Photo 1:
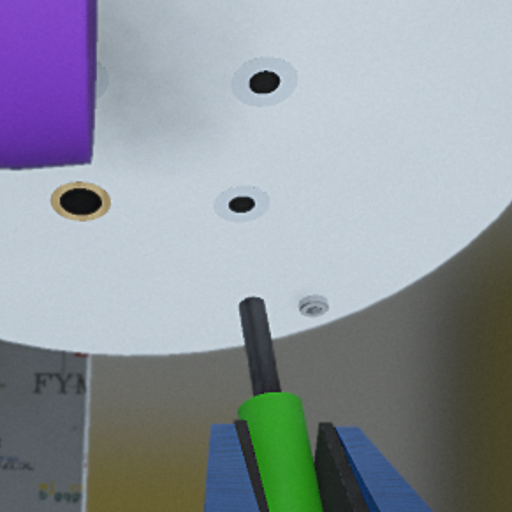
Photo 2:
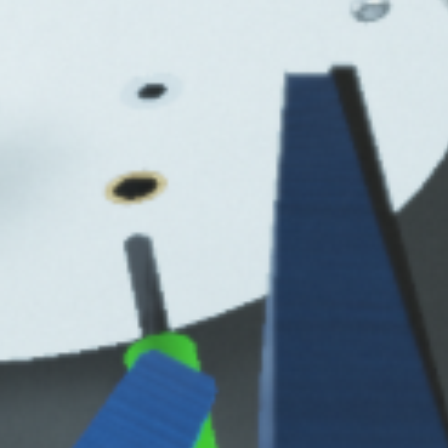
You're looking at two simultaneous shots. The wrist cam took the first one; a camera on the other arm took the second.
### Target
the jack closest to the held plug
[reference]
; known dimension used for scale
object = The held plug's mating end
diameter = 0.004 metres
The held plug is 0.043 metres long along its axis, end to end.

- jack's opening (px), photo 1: [241, 204]
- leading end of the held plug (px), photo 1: [251, 301]
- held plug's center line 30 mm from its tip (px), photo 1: [283, 486]
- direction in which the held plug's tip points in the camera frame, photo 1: [-0.08, -0.88, 0.46]
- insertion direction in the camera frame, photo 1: [0.02, -0.89, 0.45]
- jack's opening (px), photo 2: [151, 91]
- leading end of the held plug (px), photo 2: [137, 239]
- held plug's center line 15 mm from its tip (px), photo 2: [156, 333]
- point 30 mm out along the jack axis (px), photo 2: [191, 278]
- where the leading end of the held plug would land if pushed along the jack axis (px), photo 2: [108, 96]
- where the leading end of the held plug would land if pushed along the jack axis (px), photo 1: [244, 179]
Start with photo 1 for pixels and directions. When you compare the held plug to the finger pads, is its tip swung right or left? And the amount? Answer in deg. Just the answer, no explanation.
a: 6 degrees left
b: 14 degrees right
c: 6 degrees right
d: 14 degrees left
a
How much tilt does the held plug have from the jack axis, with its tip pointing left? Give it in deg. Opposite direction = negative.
6
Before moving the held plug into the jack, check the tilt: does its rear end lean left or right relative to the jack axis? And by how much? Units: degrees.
right, 6 degrees
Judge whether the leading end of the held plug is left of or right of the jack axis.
right
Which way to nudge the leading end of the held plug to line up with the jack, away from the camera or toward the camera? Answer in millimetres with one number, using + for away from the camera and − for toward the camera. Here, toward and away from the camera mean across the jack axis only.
6.1
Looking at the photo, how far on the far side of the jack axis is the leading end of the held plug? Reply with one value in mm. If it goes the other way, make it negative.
-6.1
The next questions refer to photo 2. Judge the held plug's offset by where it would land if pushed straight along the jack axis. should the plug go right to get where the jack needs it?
yes
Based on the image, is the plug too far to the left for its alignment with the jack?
Yes
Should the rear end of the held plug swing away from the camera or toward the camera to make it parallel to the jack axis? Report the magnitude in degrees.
away, 6 degrees
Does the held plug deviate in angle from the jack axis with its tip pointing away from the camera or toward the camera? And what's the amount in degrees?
away, 6 degrees
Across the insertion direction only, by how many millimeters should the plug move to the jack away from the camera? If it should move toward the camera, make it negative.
+0.9 mm
